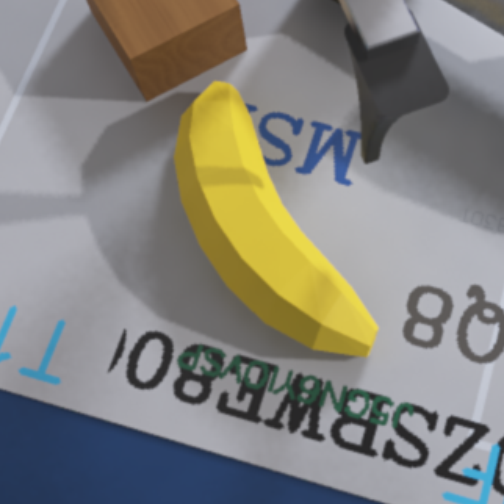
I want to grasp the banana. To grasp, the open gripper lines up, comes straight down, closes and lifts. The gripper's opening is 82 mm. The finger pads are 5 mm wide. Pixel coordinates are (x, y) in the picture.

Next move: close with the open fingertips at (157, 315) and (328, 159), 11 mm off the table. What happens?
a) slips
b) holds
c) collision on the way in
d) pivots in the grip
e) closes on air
b
